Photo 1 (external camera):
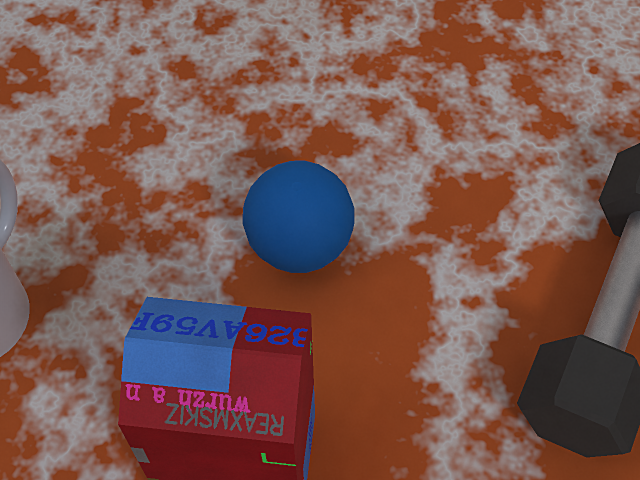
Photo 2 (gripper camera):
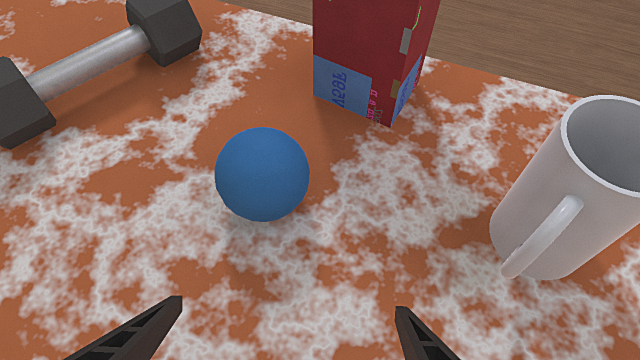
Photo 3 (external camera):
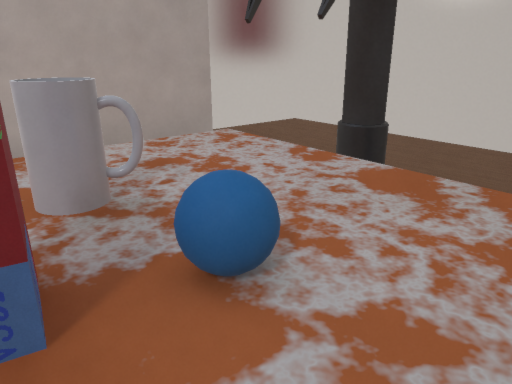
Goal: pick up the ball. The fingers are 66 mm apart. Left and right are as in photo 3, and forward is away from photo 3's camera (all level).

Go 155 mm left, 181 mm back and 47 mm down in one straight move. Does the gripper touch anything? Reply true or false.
true
